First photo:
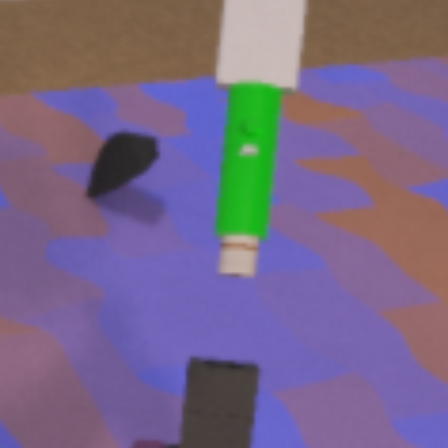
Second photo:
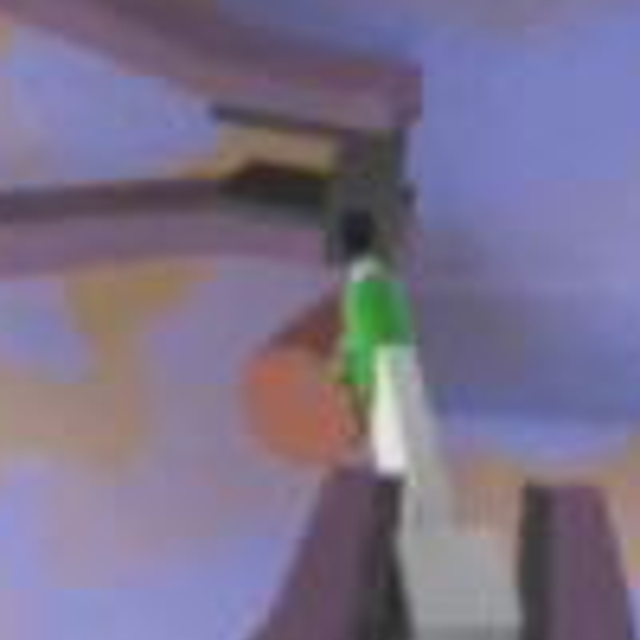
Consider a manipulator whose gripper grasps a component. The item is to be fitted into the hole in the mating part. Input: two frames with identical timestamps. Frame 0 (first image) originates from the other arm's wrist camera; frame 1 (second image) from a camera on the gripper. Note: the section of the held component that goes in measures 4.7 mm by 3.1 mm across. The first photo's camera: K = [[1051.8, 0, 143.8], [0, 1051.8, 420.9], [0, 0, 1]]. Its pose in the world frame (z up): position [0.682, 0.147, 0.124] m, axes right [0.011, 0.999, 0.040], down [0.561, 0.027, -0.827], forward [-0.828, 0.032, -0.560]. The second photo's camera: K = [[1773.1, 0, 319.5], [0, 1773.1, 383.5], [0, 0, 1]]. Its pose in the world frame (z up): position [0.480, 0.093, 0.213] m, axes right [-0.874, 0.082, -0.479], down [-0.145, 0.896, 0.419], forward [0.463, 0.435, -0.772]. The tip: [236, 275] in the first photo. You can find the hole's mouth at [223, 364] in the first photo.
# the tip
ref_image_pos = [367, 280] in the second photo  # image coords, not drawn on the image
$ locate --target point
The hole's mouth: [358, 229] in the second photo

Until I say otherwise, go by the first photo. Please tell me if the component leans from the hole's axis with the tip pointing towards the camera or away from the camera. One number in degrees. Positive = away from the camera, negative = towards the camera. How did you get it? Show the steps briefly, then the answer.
If it were straight, the component would be seen about 86° from end-on
It's seen about 97° from end-on
Its tail end leans 97 - 86 = 11° away from the camera, so its tip points towards the camera
Answer: -11
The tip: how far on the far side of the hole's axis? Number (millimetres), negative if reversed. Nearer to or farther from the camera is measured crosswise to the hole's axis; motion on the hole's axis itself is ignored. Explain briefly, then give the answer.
The first photo: tip at [236, 275], hole at [223, 364]
The second photo: tip at [367, 280], hole at [358, 229]
Let g be the gap along the axis, d the offset away from the first photo's camera, and s the offset to the right in the first photo
s ≈ 0.4 mm
In the first photo it looks 11.4 mm out along the axis: 0.99 g + 0.15 d = 11.4
In the second photo it looks 2.1 mm across the axis (right is positive): 0.99 d + 0.16 s = 2.1
Solving: g = 11.2 mm, d = 2.1 mm
Answer: 2.1
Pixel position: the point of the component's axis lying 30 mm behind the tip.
[261, 37]
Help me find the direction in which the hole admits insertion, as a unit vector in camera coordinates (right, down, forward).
[-0.09, 0.97, 0.21]
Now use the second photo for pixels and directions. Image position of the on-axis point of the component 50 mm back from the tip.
[431, 565]
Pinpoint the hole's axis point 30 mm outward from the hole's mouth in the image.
[328, 363]
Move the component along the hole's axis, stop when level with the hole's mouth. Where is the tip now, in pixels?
[377, 234]
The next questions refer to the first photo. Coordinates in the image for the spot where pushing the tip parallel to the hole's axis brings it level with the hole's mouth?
[226, 362]
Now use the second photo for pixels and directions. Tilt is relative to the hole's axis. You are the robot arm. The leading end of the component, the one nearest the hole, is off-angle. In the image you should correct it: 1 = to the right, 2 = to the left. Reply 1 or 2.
1
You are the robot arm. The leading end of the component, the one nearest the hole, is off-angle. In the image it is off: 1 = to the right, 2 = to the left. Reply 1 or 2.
2
